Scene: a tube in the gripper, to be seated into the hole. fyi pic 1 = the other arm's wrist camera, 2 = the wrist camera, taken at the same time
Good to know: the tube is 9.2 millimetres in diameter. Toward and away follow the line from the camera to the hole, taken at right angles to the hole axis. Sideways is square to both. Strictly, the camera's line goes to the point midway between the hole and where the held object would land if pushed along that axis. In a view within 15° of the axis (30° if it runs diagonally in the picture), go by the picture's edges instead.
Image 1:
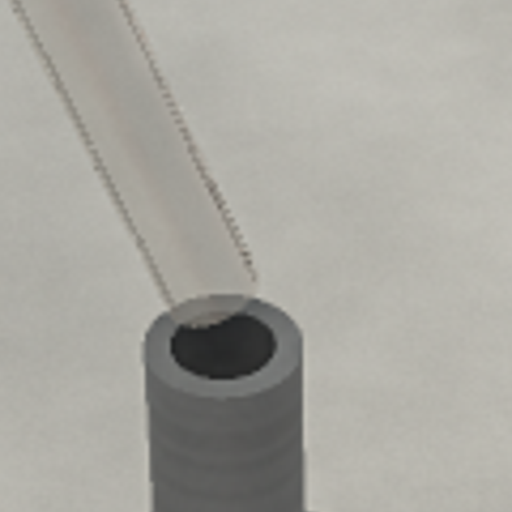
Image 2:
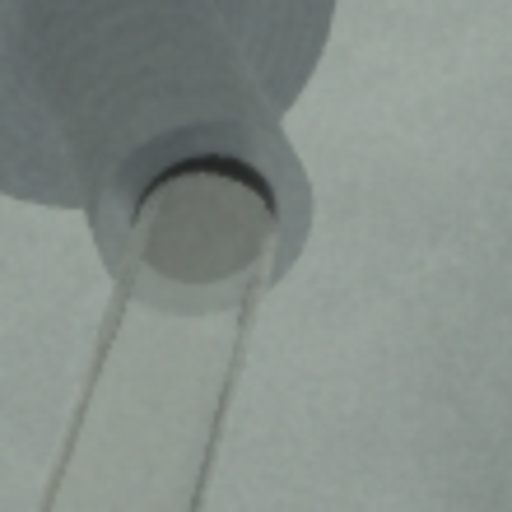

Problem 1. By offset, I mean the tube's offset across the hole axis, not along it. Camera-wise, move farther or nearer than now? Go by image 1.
Nearer
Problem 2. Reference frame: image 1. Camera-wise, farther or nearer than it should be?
Farther
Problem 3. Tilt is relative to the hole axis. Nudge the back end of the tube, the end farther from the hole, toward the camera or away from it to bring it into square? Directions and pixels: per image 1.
Toward the camera
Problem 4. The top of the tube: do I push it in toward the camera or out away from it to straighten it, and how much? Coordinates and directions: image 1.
In toward the camera, 3 degrees
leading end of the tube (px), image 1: (214, 293)
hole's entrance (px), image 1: (223, 345)
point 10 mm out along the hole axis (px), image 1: (220, 260)
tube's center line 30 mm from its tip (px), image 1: (83, 30)
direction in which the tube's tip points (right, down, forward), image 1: [0.35, 0.69, 0.63]
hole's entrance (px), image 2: (204, 220)
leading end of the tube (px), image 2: (206, 235)
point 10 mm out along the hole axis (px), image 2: (237, 293)
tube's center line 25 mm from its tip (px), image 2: (139, 448)
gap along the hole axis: 5 mm
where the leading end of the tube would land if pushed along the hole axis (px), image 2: (191, 201)
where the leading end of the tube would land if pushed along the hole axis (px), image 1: (215, 333)
